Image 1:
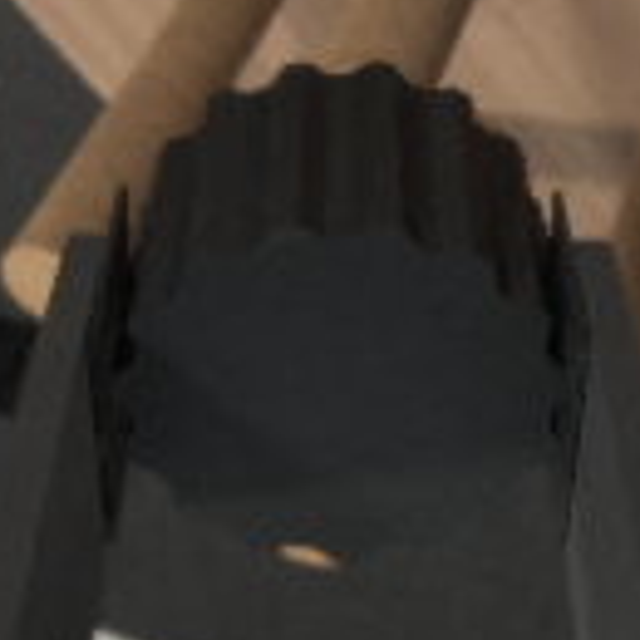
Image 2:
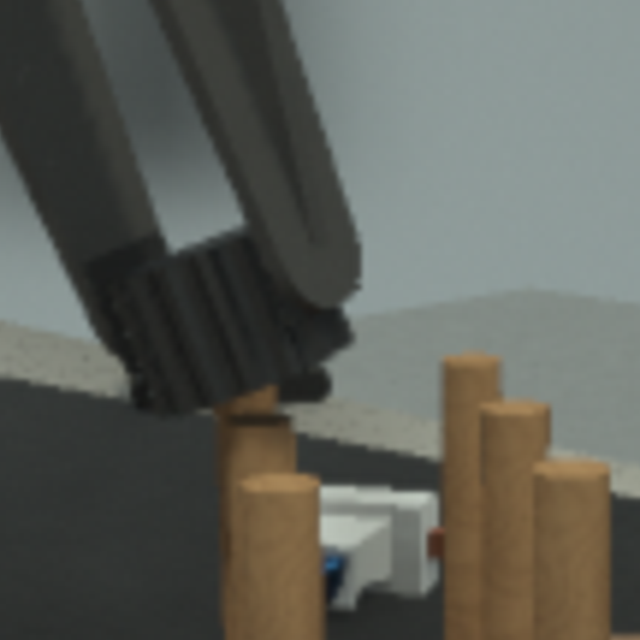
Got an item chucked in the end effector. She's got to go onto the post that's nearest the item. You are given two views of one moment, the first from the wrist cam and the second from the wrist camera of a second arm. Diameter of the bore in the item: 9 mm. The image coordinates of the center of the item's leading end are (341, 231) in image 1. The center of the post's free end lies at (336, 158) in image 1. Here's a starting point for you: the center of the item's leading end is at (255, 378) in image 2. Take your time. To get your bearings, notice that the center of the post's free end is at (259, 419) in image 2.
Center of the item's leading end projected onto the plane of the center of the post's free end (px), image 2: (257, 414)
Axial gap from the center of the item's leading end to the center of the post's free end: 4.7 mm
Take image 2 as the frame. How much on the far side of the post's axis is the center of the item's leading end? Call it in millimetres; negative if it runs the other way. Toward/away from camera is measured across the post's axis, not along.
2.8
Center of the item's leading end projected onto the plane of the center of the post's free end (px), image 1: (363, 185)
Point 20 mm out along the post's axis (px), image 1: (231, 366)
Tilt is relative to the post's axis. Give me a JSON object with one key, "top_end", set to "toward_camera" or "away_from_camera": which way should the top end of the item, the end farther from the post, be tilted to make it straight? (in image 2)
{"top_end": "toward_camera"}
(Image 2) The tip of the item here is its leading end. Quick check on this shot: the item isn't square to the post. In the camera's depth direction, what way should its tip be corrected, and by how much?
Away from the camera, 4°
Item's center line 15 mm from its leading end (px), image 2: (211, 266)
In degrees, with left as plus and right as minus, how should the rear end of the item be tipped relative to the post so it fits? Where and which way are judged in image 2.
-19°
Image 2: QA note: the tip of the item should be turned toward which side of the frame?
Left
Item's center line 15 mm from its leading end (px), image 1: (340, 376)
